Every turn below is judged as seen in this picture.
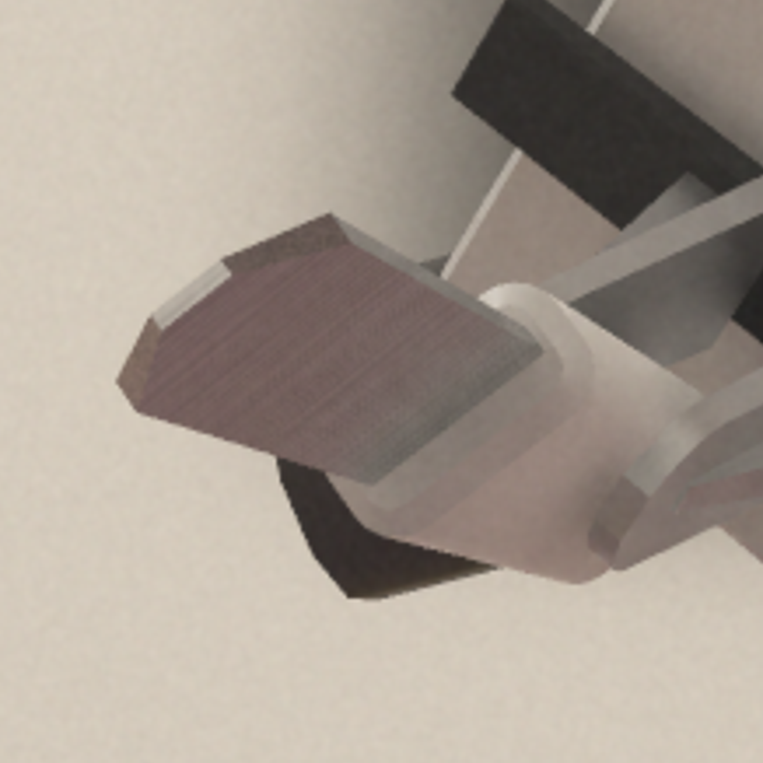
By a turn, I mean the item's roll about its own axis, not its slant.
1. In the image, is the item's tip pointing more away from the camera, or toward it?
toward
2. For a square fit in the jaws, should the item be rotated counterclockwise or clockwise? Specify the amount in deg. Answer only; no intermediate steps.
counterclockwise, 13 degrees
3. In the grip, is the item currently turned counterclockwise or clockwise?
clockwise
